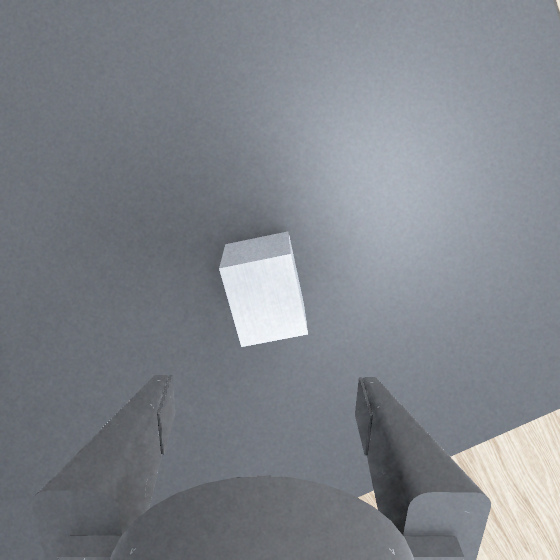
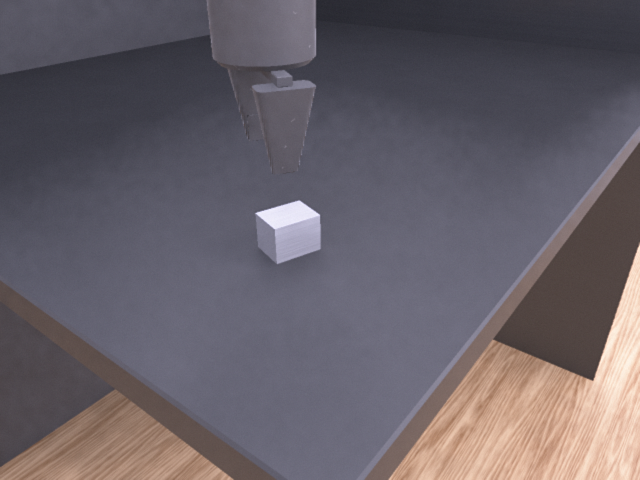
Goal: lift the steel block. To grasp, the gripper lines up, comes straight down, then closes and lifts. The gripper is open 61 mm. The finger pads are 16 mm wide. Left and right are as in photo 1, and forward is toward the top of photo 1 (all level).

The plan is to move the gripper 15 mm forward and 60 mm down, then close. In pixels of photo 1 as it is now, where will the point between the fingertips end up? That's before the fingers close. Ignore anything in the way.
(266, 280)

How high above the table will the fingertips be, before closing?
17 mm

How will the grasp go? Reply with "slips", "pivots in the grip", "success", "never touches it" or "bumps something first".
success

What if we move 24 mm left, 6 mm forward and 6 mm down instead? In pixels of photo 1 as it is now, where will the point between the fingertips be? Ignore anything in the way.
(194, 369)

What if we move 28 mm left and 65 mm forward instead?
(162, 204)

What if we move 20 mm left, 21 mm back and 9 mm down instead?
(213, 427)

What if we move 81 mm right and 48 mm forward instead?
(536, 260)
